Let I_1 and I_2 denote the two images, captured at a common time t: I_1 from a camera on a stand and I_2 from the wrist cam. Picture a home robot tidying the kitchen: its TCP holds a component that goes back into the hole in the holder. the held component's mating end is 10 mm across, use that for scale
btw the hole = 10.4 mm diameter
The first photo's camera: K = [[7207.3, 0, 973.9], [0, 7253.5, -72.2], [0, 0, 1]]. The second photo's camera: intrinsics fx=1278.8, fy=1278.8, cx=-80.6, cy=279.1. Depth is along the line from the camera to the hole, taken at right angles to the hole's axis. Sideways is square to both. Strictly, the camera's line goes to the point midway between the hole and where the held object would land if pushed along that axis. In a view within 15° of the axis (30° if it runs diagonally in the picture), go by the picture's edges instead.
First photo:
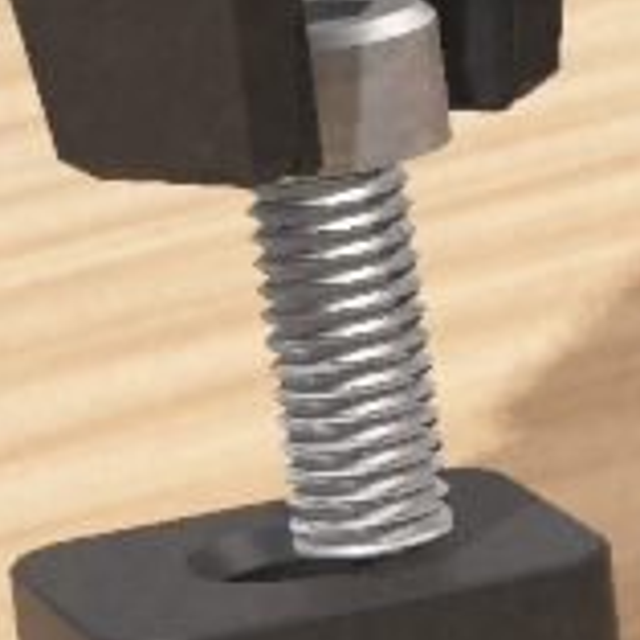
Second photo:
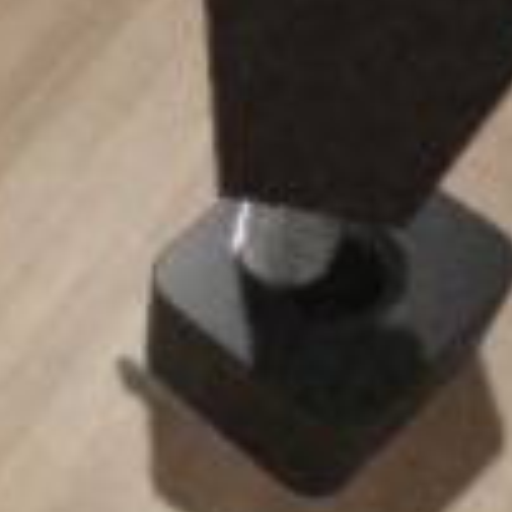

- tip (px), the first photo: [374, 540]
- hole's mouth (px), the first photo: [300, 550]
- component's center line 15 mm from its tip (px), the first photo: [341, 295]
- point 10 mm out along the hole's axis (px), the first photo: [280, 388]
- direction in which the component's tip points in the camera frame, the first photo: [0.12, 0.98, 0.17]
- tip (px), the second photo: [282, 249]
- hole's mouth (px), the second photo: [340, 266]
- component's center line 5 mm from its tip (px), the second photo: [290, 222]
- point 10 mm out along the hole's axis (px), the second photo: [358, 212]
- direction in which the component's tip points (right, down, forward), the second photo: [0.09, 0.53, 0.84]
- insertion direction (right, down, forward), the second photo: [0.10, 0.53, 0.85]
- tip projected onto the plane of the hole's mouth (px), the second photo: [281, 255]
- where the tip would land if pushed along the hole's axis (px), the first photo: [376, 557]
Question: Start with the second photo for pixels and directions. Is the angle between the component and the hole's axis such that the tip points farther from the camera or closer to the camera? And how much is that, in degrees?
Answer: 1 degree closer
